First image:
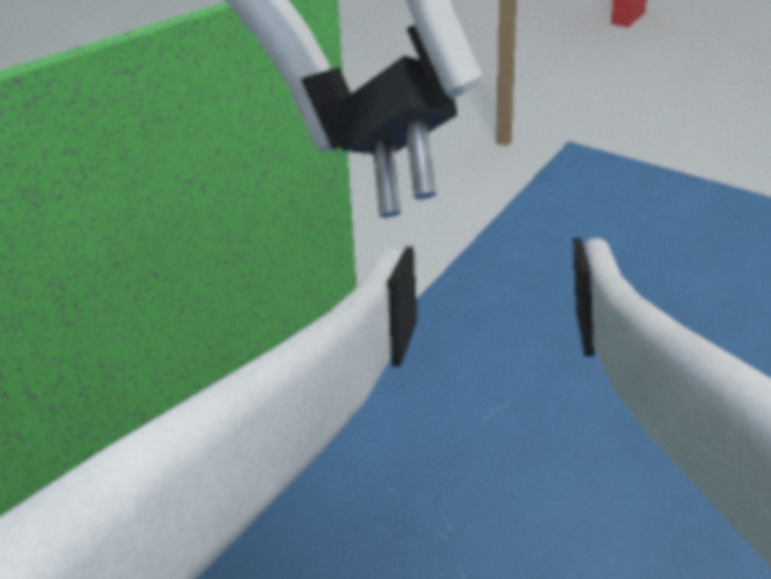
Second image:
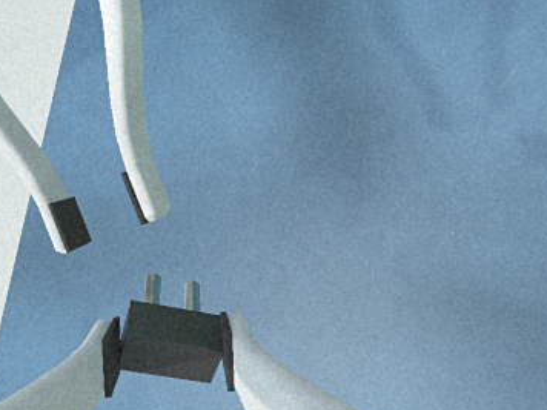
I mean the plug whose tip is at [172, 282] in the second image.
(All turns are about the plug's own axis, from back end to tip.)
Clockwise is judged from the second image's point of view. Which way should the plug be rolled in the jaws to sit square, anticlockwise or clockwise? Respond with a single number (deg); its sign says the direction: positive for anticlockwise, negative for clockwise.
+16
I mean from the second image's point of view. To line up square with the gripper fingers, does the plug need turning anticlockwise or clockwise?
anticlockwise
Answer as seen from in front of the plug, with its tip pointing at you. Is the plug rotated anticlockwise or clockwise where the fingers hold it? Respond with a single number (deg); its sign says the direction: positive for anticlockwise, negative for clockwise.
+16
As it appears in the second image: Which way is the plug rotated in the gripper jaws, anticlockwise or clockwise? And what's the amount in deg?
clockwise, 16°
